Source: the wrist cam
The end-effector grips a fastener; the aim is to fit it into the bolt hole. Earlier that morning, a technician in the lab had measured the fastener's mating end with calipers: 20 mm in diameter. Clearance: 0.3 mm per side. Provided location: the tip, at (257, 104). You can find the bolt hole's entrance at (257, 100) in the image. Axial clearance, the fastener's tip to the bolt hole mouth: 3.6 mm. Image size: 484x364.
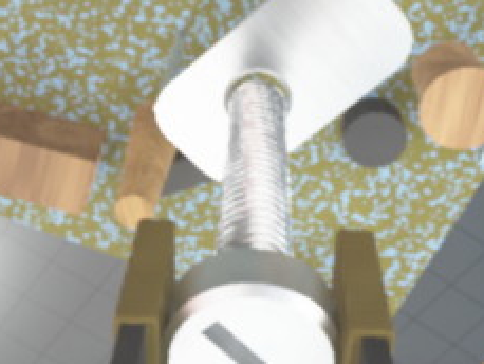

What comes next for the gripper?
It's lined up and straight, so push it straight in.
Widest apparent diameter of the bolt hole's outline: 59 px
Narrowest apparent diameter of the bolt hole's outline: 52 px
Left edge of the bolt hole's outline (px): (228, 99)
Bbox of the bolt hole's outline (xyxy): [228, 73, 287, 126]
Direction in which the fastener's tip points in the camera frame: [0.03, -0.40, 0.91]
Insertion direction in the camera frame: [0.03, -0.40, 0.91]
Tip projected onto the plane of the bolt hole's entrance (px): (257, 100)
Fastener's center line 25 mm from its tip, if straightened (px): (256, 140)
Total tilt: 0°
